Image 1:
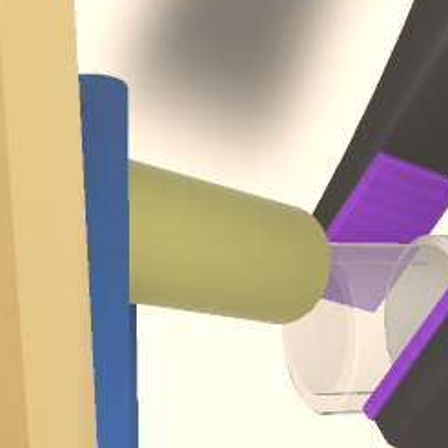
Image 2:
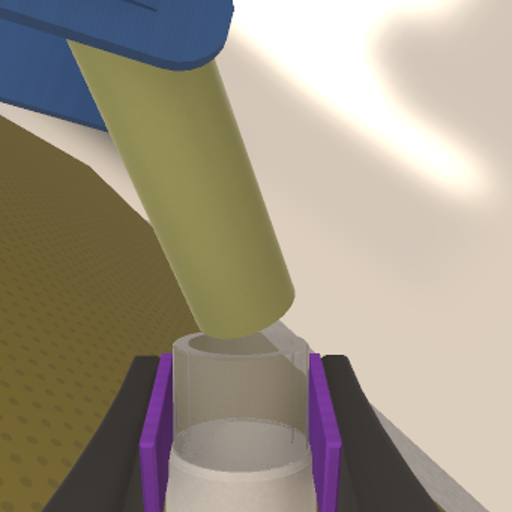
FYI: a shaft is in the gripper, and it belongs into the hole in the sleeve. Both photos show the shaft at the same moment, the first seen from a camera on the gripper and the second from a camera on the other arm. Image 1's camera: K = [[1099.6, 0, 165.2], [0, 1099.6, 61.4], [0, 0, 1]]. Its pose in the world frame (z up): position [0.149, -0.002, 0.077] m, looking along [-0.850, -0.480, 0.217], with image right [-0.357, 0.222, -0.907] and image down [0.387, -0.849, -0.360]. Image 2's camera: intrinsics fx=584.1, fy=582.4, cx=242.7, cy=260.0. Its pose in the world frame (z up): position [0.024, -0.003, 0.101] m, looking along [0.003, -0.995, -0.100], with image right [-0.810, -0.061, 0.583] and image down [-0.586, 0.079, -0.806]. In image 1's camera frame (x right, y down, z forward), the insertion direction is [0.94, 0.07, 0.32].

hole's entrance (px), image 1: [316, 327]
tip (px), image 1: [280, 263]
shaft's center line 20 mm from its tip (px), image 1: [192, 244]
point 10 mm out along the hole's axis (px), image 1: [254, 328]
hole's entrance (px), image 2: [240, 342]
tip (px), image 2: [245, 305]
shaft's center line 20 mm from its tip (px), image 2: [203, 199]
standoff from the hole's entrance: 8.7 mm
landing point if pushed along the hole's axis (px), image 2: [245, 356]
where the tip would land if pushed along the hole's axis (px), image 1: [334, 264]
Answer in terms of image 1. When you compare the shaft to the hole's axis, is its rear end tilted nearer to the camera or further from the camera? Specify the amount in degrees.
30 deg nearer
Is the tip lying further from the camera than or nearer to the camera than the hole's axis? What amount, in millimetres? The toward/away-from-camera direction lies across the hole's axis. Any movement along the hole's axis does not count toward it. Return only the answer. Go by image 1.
6.5 mm nearer
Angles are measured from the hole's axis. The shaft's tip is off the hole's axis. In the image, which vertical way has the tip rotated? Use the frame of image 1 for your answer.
Down
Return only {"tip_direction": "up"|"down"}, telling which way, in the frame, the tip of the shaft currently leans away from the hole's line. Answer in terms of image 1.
{"tip_direction": "down"}
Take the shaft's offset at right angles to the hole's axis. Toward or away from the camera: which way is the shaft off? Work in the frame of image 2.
Toward the camera
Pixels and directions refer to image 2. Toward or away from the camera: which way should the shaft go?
Away from the camera
